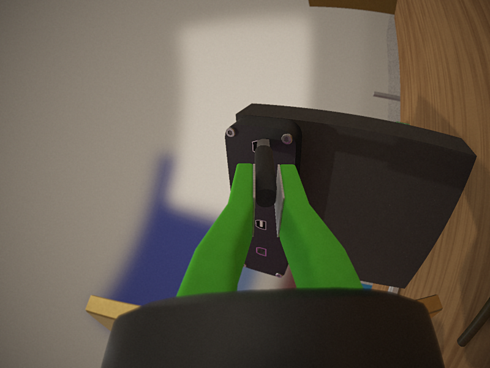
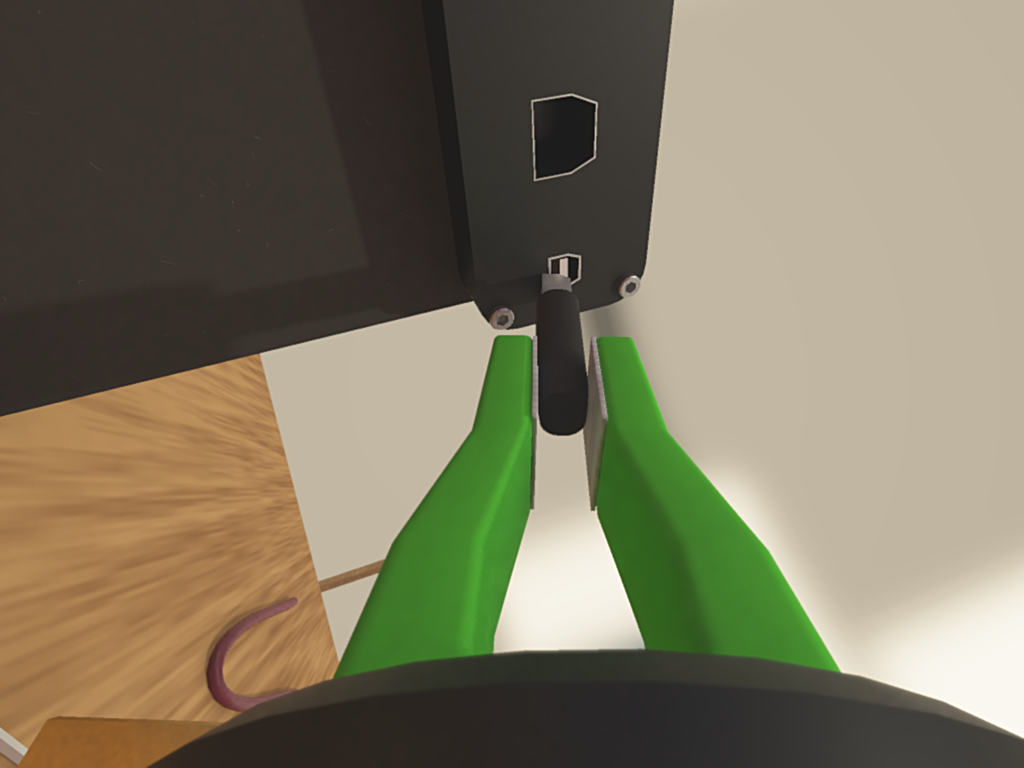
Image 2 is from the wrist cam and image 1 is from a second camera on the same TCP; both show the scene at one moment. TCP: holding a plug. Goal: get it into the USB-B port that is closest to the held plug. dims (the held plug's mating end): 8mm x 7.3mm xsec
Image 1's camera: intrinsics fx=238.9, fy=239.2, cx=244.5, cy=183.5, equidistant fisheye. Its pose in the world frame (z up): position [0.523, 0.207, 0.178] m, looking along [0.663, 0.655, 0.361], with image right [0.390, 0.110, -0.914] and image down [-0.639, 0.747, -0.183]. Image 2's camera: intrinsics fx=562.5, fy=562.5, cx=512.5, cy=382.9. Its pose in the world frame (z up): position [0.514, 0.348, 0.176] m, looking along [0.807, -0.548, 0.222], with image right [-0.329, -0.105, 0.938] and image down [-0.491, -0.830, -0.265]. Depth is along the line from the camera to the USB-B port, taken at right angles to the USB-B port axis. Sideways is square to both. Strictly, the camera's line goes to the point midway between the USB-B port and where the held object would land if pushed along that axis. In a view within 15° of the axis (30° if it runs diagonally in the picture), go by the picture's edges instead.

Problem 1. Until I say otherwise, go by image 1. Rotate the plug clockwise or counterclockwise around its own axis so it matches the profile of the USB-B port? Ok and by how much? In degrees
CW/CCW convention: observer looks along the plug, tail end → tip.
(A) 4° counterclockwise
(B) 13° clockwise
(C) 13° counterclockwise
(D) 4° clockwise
A
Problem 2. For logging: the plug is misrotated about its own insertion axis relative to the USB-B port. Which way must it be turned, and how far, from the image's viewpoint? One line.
counterclockwise 4 degrees
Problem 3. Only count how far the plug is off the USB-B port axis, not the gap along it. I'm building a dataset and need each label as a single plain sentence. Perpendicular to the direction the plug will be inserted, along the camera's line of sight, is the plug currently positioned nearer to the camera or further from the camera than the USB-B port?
It is positioned nearer to the camera.
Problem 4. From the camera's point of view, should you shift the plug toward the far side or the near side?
The far side
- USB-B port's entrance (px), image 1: [258, 147]
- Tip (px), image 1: [262, 144]
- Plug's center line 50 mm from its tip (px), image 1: [265, 196]
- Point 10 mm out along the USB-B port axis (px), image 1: [253, 154]
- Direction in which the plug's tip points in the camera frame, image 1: [0.03, -0.61, 0.79]
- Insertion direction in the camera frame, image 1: [0.40, -0.53, 0.75]
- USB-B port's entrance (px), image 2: [564, 271]
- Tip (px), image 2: [555, 287]
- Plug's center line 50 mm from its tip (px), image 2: [562, 410]
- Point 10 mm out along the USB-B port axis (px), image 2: [581, 289]
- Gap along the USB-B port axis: 1.5 mm
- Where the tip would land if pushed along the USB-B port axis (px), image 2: [553, 284]
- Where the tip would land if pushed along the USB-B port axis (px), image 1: [263, 143]
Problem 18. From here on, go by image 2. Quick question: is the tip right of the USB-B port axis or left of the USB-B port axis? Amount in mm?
Left, 4.5 mm
